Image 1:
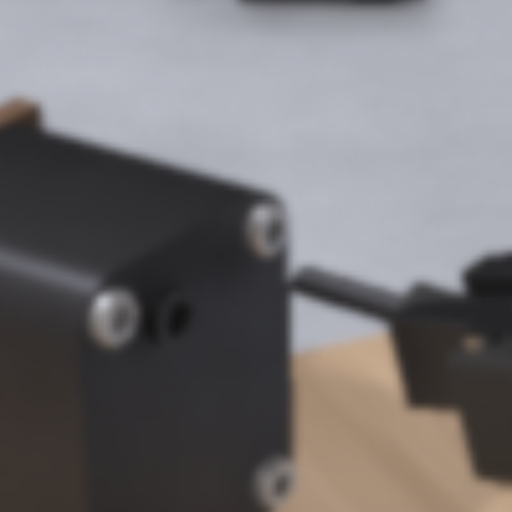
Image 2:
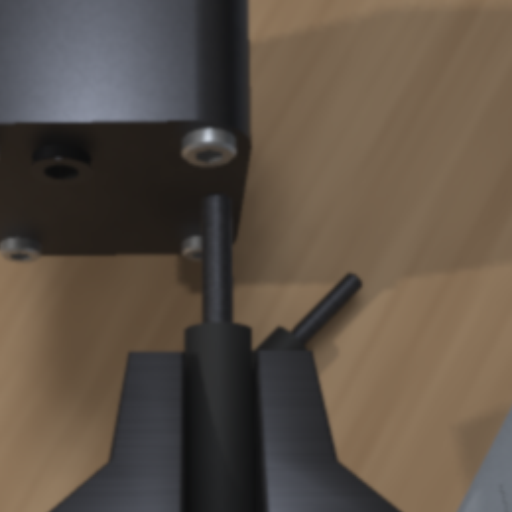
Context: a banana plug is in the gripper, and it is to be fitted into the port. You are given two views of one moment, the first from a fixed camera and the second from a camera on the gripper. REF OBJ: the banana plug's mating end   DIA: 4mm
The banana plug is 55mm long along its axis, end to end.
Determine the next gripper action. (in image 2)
Move the banana plug 20.2 mm left and 1.1 mm to the near side. Then guide it straight in.
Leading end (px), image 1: x=298, y=279
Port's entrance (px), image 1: x=179, y=319
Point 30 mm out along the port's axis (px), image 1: x=376, y=378
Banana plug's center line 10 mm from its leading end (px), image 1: x=361, y=298
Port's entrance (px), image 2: x=61, y=171
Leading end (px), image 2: x=216, y=196
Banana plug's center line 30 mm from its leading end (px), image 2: x=219, y=423
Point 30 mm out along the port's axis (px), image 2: x=56, y=398
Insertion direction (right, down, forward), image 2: [0.00, -0.98, 0.19]
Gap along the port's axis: 2.8 mm
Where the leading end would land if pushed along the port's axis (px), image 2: x=215, y=176
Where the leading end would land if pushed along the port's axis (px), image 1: x=280, y=273
